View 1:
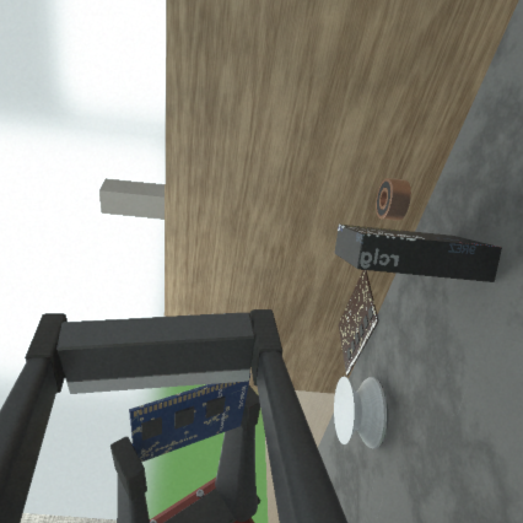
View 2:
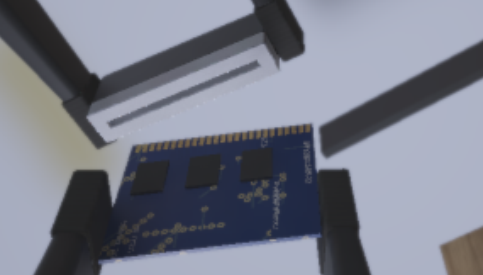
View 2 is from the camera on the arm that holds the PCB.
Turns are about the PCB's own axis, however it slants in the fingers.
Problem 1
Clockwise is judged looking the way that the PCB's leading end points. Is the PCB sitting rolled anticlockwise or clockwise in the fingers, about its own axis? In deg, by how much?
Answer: 10.1° anticlockwise
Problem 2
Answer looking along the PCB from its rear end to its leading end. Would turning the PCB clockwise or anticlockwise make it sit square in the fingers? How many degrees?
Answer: 10.1° clockwise
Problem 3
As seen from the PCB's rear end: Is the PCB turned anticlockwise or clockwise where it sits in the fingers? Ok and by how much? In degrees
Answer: 10.1° anticlockwise
